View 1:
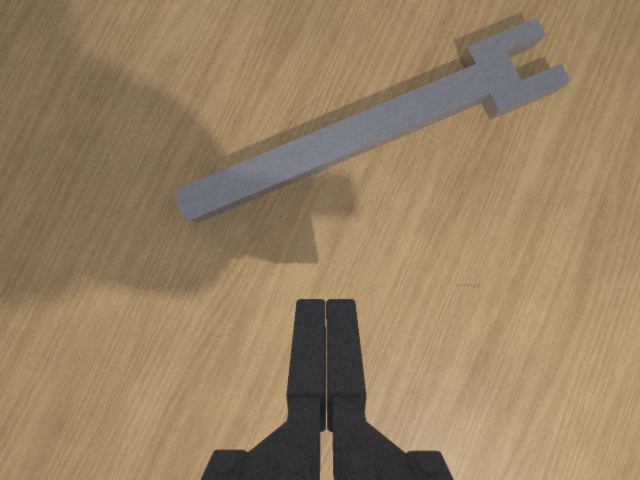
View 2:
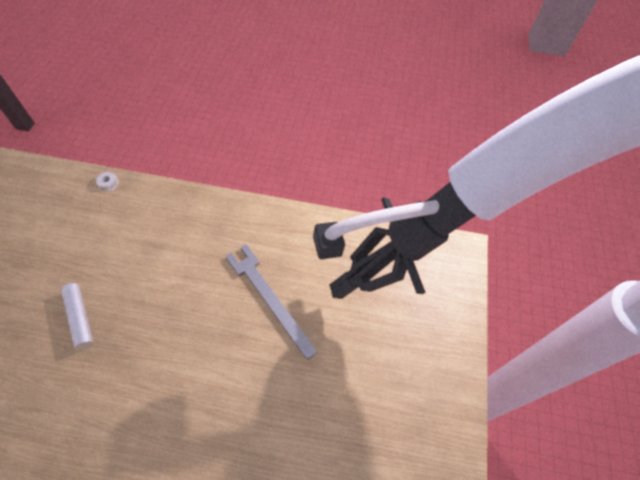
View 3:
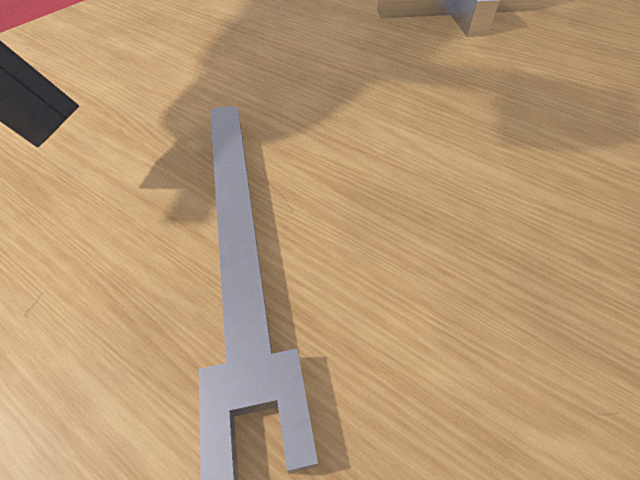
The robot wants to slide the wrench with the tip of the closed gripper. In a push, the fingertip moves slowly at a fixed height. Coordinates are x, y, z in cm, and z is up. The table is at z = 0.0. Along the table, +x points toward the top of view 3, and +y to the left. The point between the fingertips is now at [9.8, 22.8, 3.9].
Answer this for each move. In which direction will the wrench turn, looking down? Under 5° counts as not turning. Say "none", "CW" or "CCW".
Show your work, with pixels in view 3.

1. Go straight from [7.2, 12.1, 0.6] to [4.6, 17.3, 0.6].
Center of mass: [239, 252]
Path: [294, 217] to [176, 262]
Looking along the push, its line passes 0.7 cm right of the center of mass.
Pushing on the right turns it counterclockwise.
Answer: CCW
